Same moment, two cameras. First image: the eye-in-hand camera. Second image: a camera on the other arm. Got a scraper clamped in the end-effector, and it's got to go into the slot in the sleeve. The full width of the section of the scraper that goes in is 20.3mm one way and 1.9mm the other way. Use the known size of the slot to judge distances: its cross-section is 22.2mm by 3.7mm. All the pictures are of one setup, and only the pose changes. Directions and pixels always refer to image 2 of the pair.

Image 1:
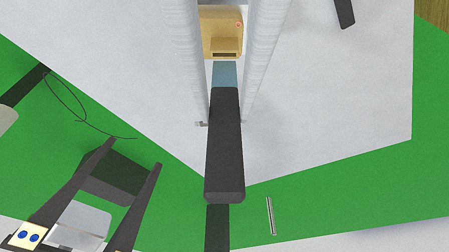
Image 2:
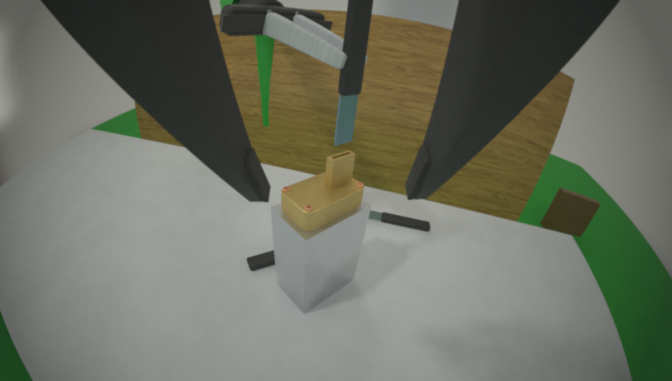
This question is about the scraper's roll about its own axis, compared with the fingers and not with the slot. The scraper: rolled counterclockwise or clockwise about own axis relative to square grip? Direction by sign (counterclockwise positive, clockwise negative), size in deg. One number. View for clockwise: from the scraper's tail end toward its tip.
0.0

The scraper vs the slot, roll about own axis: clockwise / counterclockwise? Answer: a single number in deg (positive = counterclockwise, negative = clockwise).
0.0

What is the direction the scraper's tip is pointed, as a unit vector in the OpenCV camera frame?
[-0.10, 0.83, 0.55]

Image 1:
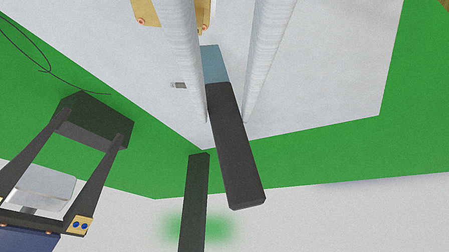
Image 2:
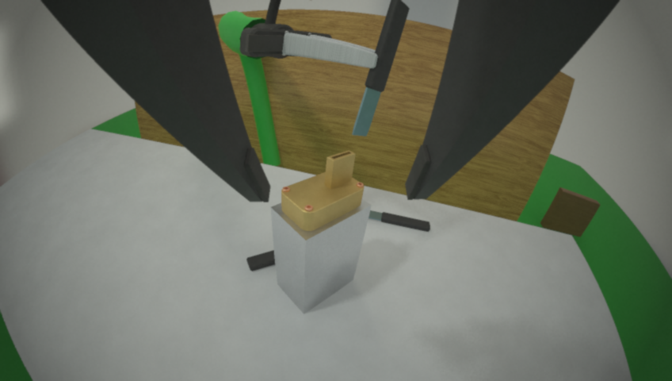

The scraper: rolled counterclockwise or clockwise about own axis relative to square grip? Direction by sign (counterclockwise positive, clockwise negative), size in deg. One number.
-6.0

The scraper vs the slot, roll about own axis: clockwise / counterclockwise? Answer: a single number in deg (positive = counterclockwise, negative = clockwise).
-0.3

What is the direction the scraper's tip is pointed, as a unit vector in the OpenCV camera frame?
[-0.27, 0.88, 0.39]
